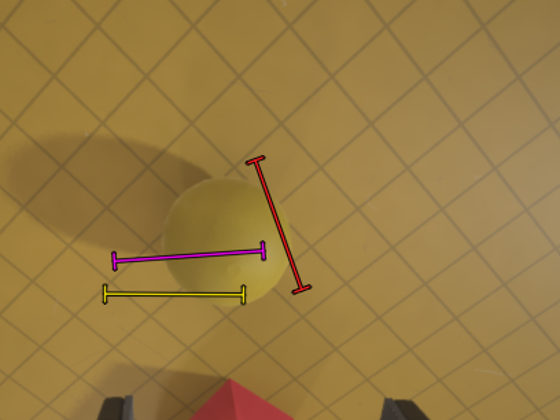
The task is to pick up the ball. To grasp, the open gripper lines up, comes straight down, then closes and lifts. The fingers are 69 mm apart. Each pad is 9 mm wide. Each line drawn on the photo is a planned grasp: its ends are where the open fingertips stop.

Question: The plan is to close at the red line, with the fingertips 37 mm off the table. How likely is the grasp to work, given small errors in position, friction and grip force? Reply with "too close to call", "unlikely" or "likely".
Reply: unlikely
